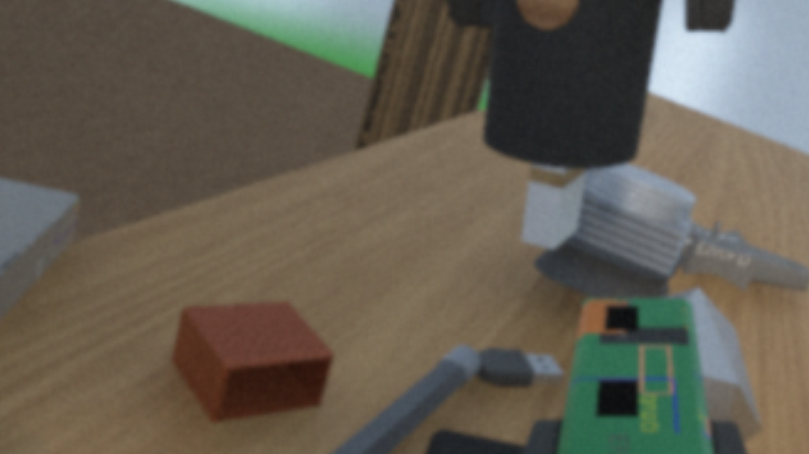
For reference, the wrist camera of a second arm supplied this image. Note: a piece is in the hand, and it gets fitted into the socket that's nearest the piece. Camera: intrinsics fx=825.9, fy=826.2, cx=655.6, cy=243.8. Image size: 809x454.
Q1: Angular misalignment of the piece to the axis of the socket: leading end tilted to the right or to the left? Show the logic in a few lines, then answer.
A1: Leading end at [550, 236]
30 mm back along its center line: [577, 33]
If it were straight, that would be at [545, 30]
The difference has a component of 32.4 px to the right
At about 7.3 px/mm, that's 32.4 / 7.3 = 4.4 mm
Its back end leans asin(4.4 / 30) = 8° that way, so its leading end points to the left
=> Left
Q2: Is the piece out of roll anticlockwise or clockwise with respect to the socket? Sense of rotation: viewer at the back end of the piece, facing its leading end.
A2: Clockwise
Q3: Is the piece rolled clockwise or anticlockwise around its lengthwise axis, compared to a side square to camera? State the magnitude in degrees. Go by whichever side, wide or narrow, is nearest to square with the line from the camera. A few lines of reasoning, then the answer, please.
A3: Across its leading end, its midline runs from [535, 232] to [564, 239]
Square to the camera, that would run from [534, 234] to [565, 238]
So it's rolled about 18° clockwise
=> Clockwise, 18°
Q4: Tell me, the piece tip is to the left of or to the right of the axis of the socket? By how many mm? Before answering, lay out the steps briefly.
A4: Leading end at [550, 236], socket at [617, 396]
Gap along the axis ≈ 27.7 mm
Pushed straight in, it lands at [554, 398]
Its miss has a component of 63.7 px to the left
Scale that way ≈ 6.2 px/mm
Offset = 63.7 / 6.2 = 10.3 mm
=> Left, 10.3 mm
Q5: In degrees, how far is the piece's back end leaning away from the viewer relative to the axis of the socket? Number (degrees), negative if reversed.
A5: -1
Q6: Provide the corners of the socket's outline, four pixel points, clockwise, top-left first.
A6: [599, 378], [637, 379], [637, 416], [595, 416]
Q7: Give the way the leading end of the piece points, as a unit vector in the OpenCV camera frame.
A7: [-0.17, 0.93, 0.34]
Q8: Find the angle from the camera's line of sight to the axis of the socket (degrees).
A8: 60°
